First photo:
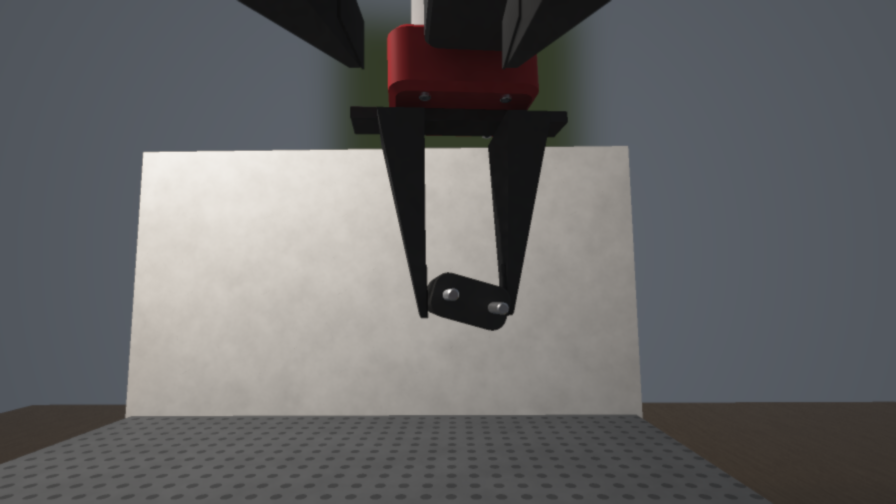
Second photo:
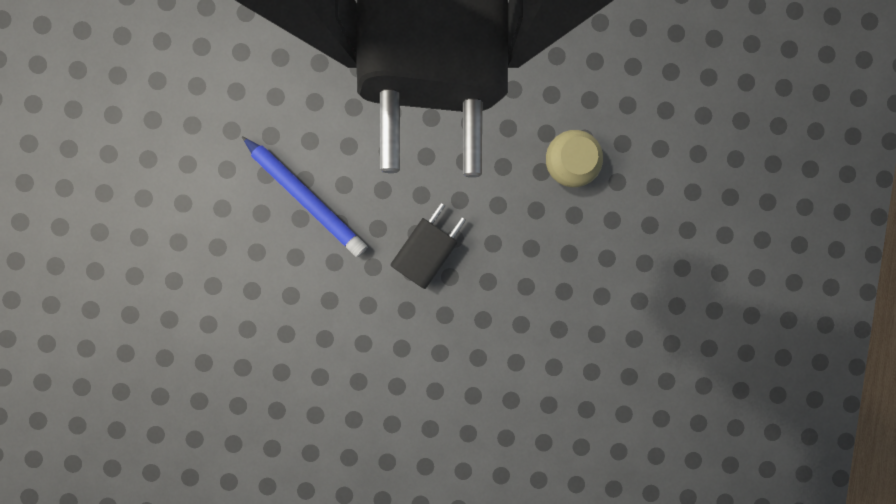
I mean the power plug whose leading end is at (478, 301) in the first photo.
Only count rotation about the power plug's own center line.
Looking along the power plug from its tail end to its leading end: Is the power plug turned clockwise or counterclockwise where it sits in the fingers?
Counterclockwise
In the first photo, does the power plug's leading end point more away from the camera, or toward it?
Toward
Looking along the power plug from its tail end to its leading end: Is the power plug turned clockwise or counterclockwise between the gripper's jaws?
Counterclockwise
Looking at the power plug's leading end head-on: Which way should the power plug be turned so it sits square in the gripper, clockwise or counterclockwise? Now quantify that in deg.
17° counterclockwise
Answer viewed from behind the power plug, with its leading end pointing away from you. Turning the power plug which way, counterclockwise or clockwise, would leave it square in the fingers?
Clockwise
